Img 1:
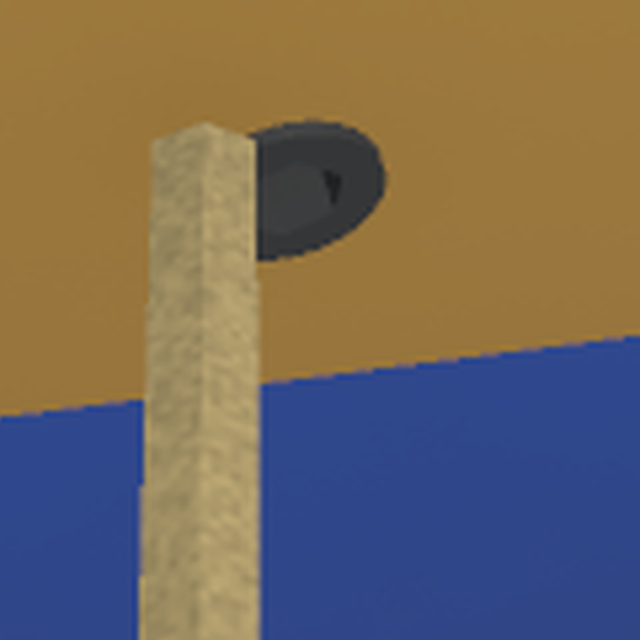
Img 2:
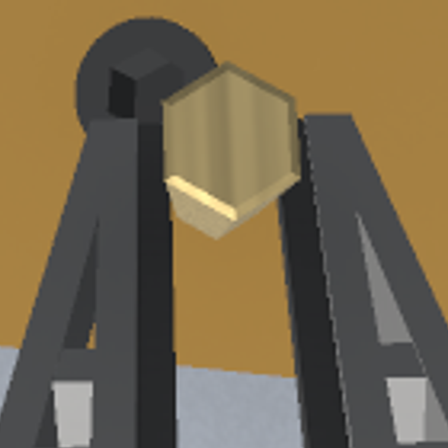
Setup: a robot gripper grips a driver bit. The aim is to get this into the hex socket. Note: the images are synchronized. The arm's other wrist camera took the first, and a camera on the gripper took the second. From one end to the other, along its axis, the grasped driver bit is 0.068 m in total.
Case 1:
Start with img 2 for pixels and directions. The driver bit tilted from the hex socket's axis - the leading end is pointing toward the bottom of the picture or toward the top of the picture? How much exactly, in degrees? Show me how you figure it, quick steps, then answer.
Leading end at (214, 193)
50 mm back along its center line: (224, 160)
If it were straight, that would be at (53, 148)
The difference has a component of 13.9 px toward the bottom of the picture
At about 15.96 px/mm, that's 13.9 / 15.96 = 0.9 mm
Its rear end leans asin(0.9 / 50) = 1° that way, so its leading end points toward the top of the picture
Answer: 1 degree up
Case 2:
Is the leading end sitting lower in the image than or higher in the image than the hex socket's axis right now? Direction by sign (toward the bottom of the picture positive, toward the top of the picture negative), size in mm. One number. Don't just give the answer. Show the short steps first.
Leading end at (214, 193), hex socket at (145, 91)
Gap along the axis ≈ 2.2 mm
Pushed straight in, it lands at (219, 194)
Its miss has a component of 105.1 px toward the bottom of the picture
Scale that way ≈ 10.65 px/mm
Offset = 105.1 / 10.65 = 9.9 mm
Answer: 9.9
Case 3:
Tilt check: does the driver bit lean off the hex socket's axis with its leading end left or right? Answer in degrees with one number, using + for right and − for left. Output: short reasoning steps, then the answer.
Leading end at (214, 193)
50 mm back along its center line: (224, 160)
If it were straight, that would be at (53, 148)
The difference has a component of 165.7 px right
At about 14.96 px/mm, that's 165.7 / 14.96 = 11.1 mm
Its rear end leans asin(11.1 / 50) = 13° that way, so its leading end points left
Answer: -13
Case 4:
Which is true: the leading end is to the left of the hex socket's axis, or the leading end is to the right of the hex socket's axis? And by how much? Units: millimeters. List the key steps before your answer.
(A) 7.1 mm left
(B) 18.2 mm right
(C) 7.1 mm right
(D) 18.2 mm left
Leading end at (214, 193), hex socket at (145, 91)
Gap along the axis ≈ 2.2 mm
Pushed straight in, it lands at (219, 194)
Its miss has a component of 71.7 px right
Scale that way ≈ 10.08 px/mm
Offset = 71.7 / 10.08 = 7.1 mm
Answer: C
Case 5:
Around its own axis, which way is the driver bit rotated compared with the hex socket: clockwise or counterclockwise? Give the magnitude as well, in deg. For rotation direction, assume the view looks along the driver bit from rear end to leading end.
6 degrees counterclockwise
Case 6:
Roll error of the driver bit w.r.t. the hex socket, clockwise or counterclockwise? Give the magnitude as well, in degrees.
6 degrees counterclockwise
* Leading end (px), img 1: (204, 154)
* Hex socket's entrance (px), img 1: (289, 199)
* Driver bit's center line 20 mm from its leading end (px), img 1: (201, 395)
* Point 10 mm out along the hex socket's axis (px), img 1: (322, 309)
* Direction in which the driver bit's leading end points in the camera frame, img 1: [0.00, -0.71, 0.70]
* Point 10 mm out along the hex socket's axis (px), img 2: (118, 79)
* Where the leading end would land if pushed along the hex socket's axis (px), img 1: (197, 130)
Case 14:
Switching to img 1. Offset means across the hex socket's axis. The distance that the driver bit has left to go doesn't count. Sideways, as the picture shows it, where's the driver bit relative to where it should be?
Too far left
